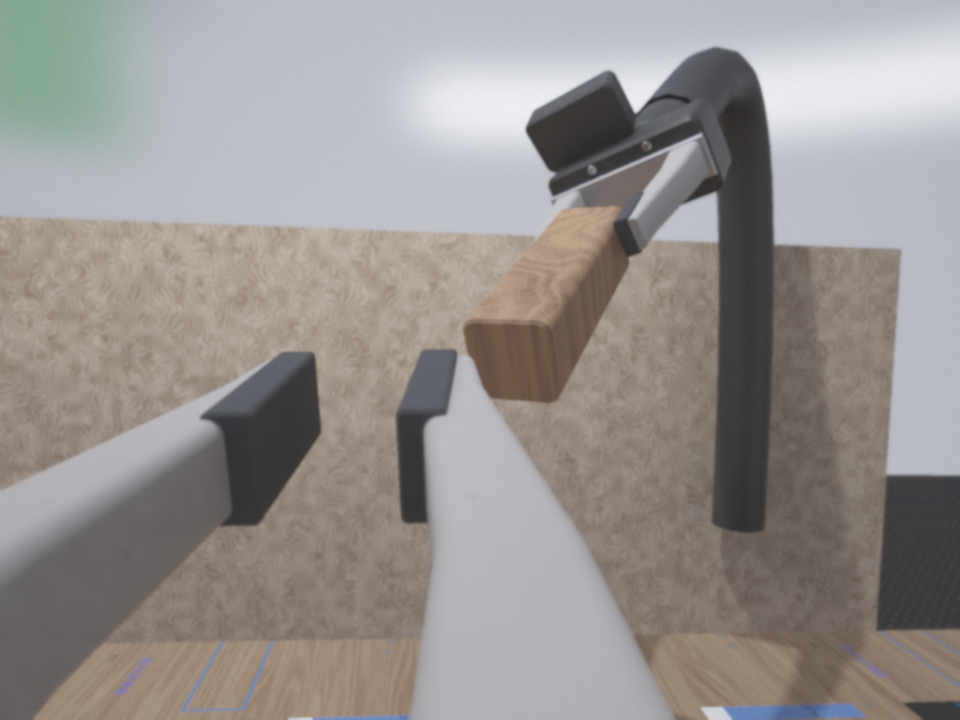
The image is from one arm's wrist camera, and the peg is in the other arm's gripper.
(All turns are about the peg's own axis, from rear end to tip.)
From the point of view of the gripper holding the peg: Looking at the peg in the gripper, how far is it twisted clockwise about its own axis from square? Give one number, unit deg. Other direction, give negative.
-19
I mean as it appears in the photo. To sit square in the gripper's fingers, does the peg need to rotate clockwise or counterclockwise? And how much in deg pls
counterclockwise, 19°
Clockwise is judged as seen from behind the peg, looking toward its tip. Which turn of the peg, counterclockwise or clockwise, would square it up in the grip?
clockwise
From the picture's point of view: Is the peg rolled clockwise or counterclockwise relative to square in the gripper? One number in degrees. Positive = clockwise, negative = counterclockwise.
+19
